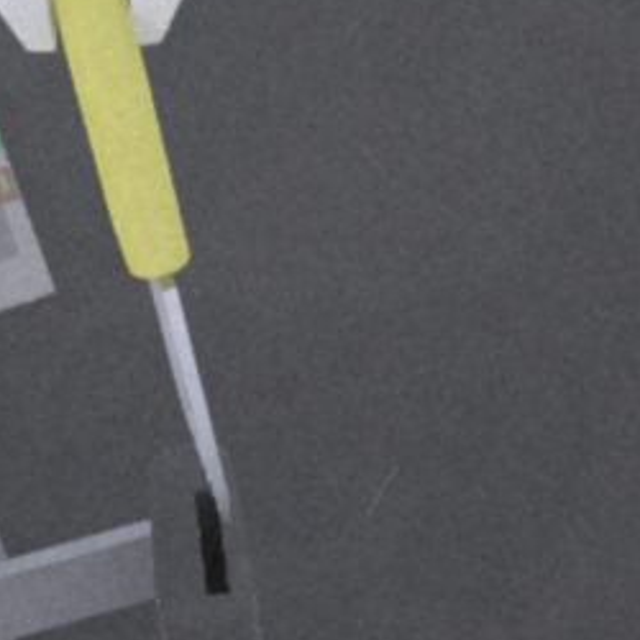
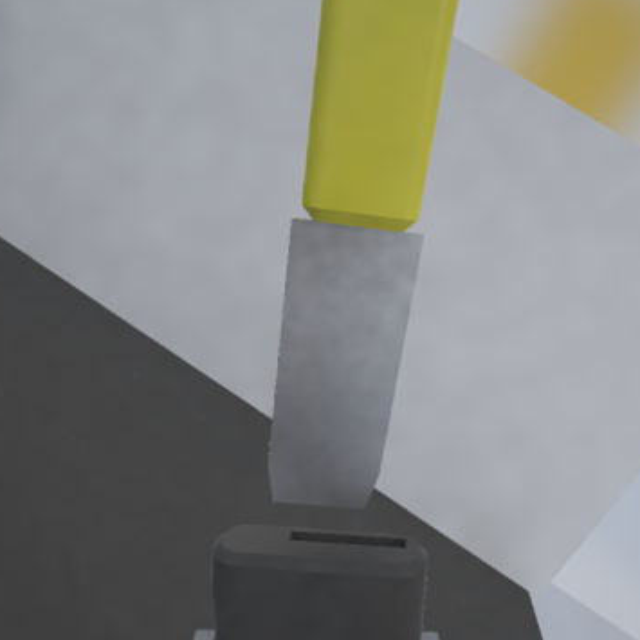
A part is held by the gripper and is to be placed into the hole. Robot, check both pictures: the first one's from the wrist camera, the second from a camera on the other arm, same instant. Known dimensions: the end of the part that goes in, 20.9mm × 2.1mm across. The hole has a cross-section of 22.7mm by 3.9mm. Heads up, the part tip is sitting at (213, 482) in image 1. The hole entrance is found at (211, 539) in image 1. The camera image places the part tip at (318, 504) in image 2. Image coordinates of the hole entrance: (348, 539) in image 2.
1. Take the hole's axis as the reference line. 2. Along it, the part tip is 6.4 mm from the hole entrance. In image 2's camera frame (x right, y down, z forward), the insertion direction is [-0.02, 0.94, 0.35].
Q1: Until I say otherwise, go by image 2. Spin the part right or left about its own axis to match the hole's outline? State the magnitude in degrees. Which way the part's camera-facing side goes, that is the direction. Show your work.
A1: Across its tip, its midline runs from (272, 500) to (364, 507)
Matched to the hole, that would run from (273, 496) to (364, 511)
So it's rolled about 9° right
Answer: left, 9°

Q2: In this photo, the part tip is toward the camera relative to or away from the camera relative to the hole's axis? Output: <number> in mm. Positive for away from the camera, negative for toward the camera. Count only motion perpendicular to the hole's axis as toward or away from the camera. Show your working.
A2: Image 2: tip at (318, 504), hole at (348, 539)
Image 1: tip at (213, 482), hole at (211, 539)
Let g be the gap along the axis, d the offset away from image 2's camera, and s the offset to the right in image 2
s ≈ -5.9 mm
In image 2 it looks 6.5 mm out along the axis: 0.89 g + 0.45 d + 0.01 s = 6.5
In image 1 it looks 1.5 mm across the axis (right is positive): 1.0 d + 0.07 s = 1.5
Solving: g = 6.4 mm, d = 1.9 mm
Answer: 1.9

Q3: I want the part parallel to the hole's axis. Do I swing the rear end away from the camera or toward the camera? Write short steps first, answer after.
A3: If it were straight, the part would be seen about 67° from end-on
It's seen about 61° from end-on
Its rear end leans 67 - 61 = 6° toward the camera, so its tip points away from the camera
Answer: away

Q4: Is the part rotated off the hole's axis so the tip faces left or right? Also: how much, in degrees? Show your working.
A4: Tip at (318, 504)
50 mm back along its center line: (357, 228)
If it were straight, that would be at (325, 225)
The difference has a component of 32.1 px right
At about 6.21 px/mm, that's 32.1 / 6.21 = 5.2 mm
Its rear end leans asin(5.2 / 50) = 6° that way, so its tip points left
Answer: left, 6°

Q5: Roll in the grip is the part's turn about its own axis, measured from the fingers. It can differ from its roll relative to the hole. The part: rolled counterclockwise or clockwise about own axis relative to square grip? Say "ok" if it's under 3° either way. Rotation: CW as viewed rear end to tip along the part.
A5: counterclockwise

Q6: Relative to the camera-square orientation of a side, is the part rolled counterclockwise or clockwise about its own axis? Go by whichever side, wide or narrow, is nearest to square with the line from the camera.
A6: counterclockwise

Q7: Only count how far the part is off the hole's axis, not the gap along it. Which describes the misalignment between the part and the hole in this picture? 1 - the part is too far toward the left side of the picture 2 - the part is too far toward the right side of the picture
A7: 1
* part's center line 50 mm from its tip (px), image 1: (153, 250)
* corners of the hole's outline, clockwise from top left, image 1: (193, 491), (215, 489), (231, 593), (206, 595)
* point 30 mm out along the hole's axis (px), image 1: (192, 391)
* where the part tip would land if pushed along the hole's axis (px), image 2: (318, 533)
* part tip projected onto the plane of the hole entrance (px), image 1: (216, 511)
